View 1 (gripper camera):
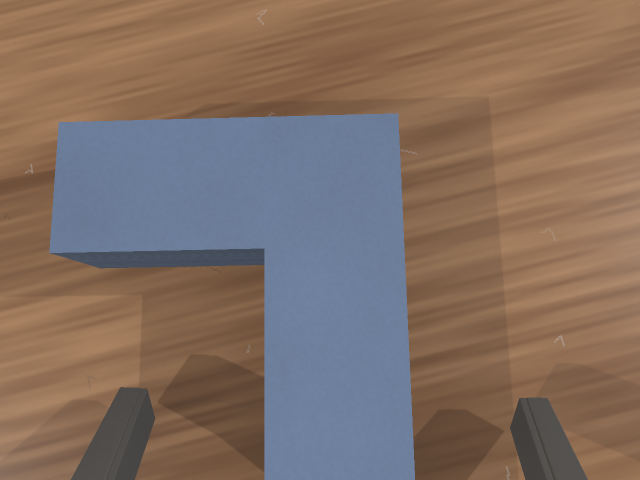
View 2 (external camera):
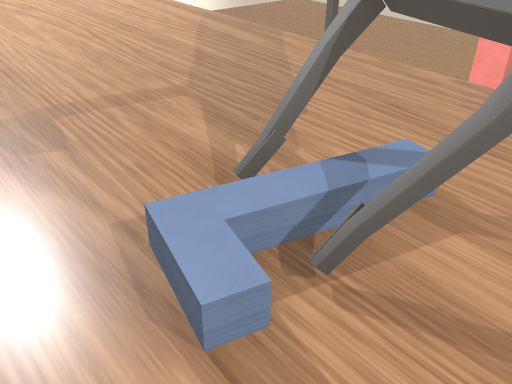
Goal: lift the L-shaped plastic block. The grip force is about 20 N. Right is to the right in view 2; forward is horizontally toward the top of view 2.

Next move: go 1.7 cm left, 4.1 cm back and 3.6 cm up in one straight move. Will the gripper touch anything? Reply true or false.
false
